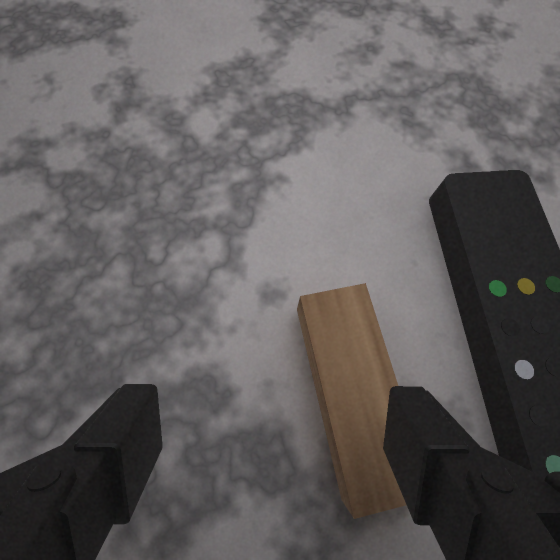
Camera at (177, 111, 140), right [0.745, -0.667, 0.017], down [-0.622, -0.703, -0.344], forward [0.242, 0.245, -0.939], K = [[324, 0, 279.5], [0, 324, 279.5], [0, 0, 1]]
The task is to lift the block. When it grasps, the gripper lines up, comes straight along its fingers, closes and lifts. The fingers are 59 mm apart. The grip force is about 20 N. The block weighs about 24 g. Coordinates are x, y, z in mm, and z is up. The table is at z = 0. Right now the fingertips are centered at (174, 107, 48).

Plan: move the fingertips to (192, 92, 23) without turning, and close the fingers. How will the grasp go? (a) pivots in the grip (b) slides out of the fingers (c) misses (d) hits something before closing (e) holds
e
